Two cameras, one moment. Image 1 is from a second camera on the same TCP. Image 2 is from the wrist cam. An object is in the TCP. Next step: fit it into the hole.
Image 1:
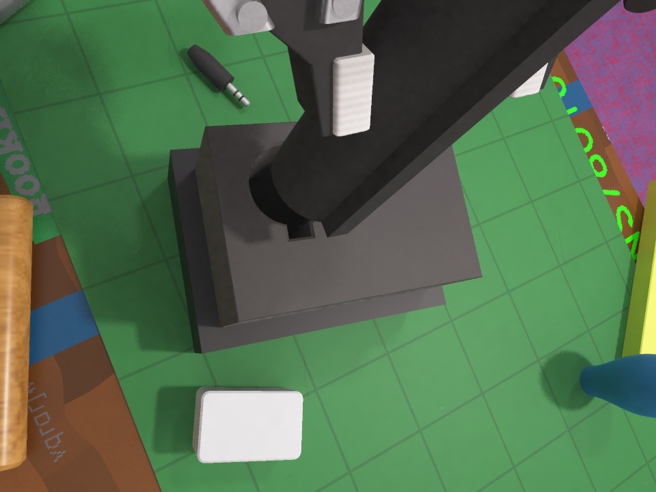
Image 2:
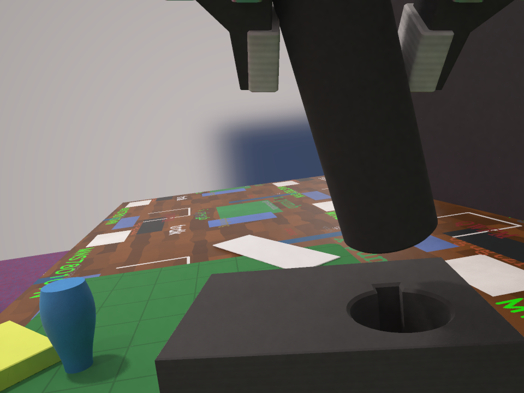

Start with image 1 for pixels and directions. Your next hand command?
Swing the object's back end 9° left and 13° down in the image, pivoting on its leading end. Roll it 6° clockwise, as seen from its back end. Move the object 1 mm left and 6 mm up in the image. Then guide it straight in.
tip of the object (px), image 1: [313, 181]
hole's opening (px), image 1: [291, 183]
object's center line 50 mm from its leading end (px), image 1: [413, 66]
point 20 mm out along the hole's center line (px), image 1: [308, 163]
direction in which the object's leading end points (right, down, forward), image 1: [-0.45, 0.39, 0.80]
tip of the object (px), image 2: [389, 231]
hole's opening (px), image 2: [398, 307]
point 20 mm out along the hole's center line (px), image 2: [394, 240]
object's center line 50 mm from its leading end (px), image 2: [346, 63]
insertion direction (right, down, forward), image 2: [0.11, 0.98, 0.15]
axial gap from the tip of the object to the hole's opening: 21 mm
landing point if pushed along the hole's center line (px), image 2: [394, 299]
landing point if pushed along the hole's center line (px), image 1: [294, 201]

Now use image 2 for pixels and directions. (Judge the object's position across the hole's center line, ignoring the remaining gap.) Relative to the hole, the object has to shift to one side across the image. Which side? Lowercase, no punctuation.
right
